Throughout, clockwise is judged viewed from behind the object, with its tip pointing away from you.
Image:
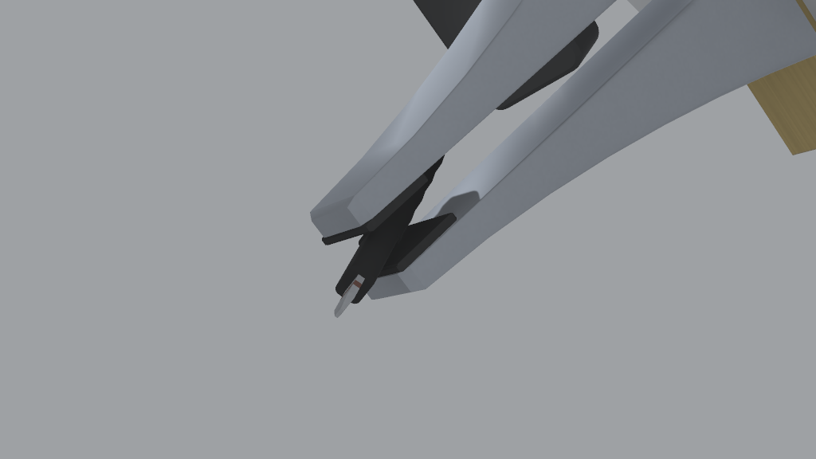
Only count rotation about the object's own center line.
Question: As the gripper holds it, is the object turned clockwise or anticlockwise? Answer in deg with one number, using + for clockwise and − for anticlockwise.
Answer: 19
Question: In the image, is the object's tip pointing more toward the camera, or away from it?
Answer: toward
